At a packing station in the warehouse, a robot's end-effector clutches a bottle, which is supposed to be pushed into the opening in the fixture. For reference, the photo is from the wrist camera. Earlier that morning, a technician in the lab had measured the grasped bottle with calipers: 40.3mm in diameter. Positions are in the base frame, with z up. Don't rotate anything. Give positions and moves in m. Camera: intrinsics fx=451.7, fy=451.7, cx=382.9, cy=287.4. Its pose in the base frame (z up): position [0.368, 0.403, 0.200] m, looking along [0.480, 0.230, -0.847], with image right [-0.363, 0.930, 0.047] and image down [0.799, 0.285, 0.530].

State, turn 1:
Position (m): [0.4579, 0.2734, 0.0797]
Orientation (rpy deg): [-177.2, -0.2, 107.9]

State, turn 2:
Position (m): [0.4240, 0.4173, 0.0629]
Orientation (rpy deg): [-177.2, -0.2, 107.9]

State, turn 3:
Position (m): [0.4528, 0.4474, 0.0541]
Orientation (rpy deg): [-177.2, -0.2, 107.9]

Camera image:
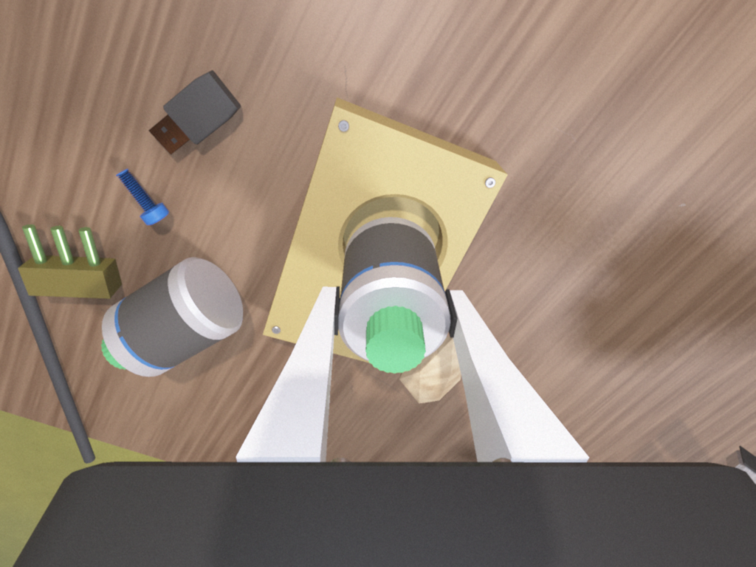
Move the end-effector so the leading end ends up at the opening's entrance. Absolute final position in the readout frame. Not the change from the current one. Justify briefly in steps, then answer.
Now at [0.4528, 0.4474, 0.0541]
Move by [-0.0036, 0.0002, -0.0028]
x: 0.4528 - 0.0036 = 0.4492
y: 0.4474 + 0.0002 = 0.4476
z: 0.0541 - 0.0028 = 0.0513
Answer: [0.4492, 0.4476, 0.0513]
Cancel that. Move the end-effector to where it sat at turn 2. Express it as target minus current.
[-0.0288, -0.0301, 0.0088]
